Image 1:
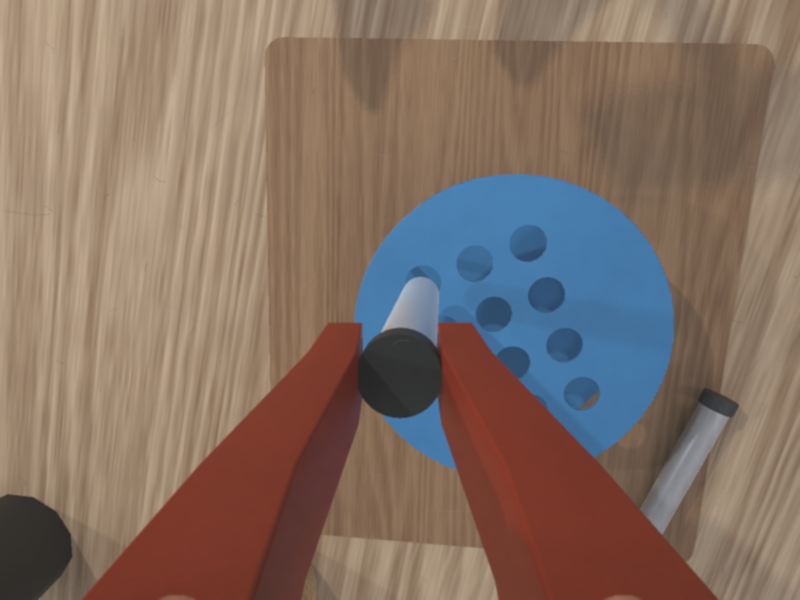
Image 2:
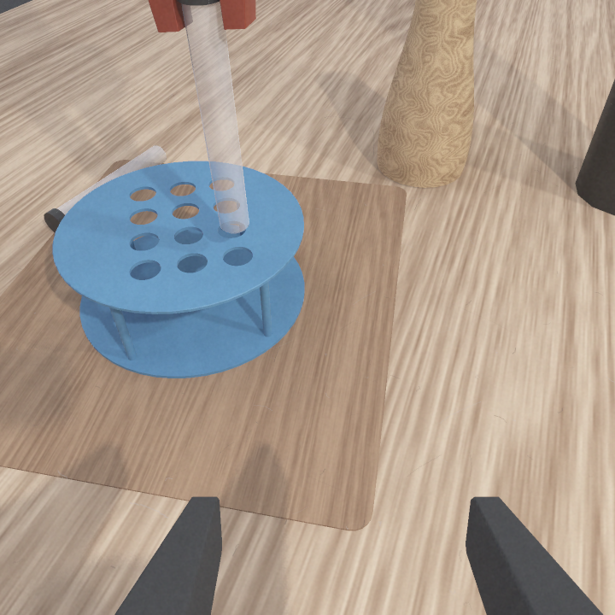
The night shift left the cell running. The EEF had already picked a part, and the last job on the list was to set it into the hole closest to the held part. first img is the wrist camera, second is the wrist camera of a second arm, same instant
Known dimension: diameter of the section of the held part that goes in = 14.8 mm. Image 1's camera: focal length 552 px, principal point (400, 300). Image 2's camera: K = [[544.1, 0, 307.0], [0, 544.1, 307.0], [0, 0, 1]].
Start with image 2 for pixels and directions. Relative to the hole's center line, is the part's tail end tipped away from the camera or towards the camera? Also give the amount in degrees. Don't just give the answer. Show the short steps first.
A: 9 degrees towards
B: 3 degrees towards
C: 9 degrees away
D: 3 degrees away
If it were straight, the part would be seen about 54° from end-on
It's seen about 51° from end-on
Its tail end leans 54 - 51 = 3° towards the camera, so its tip points away from the camera
Final answer: B
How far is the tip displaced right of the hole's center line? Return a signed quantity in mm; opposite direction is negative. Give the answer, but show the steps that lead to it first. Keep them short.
Tip at (234, 225), hole at (237, 256)
Gap along the axis ≈ 19.3 mm
Pushed straight in, it lands at (238, 254)
Its miss has a component of 0.8 px right
Scale that way ≈ 1.89 px/mm
Offset = 0.8 / 1.89 = 0.4 mm
Final answer: +0.4
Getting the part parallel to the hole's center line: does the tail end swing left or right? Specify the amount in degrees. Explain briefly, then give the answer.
Tip at (234, 225)
50 mm back along its center line: (221, 135)
If it were straight, that would be at (223, 133)
The difference has a component of 2.6 px left
At about 2.29 px/mm, that's 2.6 / 2.29 = 1.1 mm
Its tail end leans asin(1.1 / 50) = 1° that way, so its tip points right
Final answer: right, 1 degree
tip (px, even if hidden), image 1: (420, 294)
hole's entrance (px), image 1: (423, 283)
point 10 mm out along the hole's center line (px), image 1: (422, 287)
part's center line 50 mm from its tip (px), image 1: (414, 318)
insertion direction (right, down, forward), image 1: [0.08, -0.21, 0.97]
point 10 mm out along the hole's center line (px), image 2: (235, 241)
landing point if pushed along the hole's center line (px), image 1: (422, 286)
